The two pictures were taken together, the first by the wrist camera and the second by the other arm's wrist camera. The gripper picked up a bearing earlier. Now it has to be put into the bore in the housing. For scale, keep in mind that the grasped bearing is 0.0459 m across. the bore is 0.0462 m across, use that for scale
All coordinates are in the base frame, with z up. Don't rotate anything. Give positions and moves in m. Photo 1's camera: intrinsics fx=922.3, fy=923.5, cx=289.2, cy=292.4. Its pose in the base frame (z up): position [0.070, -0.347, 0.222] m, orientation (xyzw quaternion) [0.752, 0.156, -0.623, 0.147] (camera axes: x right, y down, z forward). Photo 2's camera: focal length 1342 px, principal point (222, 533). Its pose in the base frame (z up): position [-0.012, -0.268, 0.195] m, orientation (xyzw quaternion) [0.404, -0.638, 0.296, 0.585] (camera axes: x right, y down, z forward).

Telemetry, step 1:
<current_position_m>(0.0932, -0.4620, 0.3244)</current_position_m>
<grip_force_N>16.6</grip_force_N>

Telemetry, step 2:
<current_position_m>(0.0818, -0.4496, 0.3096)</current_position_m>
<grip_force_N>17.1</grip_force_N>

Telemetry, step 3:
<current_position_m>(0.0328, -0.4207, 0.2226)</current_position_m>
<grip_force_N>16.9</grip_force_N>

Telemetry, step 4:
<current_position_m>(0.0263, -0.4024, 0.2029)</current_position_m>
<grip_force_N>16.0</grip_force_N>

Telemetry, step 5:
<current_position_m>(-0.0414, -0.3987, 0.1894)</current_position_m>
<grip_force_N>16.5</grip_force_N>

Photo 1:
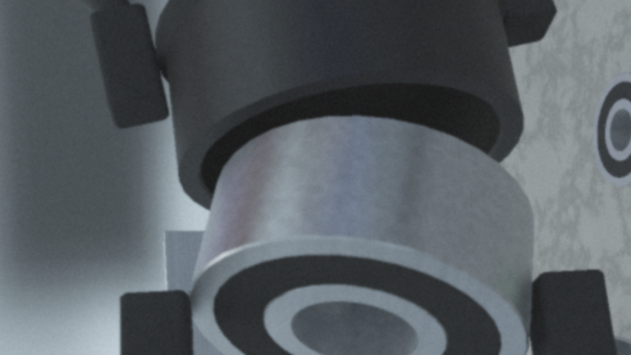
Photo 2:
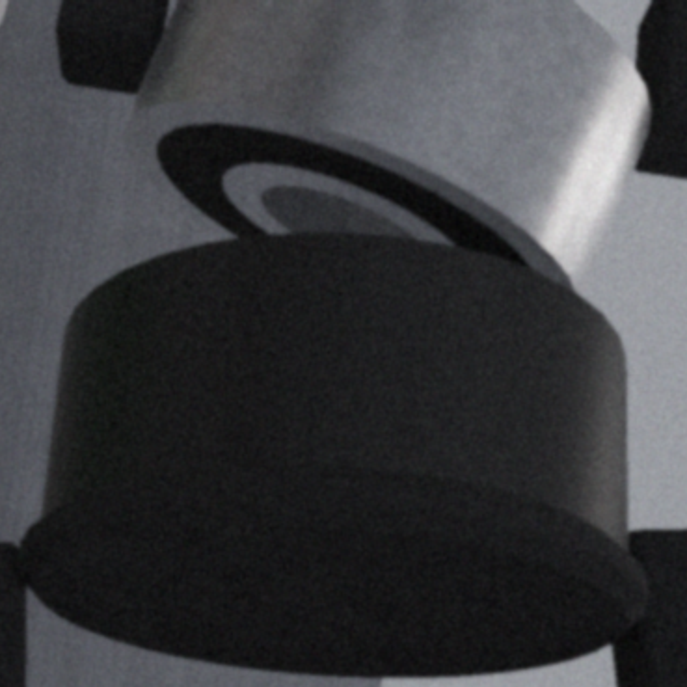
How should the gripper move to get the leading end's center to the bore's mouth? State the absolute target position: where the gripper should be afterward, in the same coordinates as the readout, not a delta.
(-0.0537, -0.3930, 0.1900)

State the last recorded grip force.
16.5 N

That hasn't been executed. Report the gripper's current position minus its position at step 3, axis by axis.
(-0.0742, 0.0220, -0.0332)
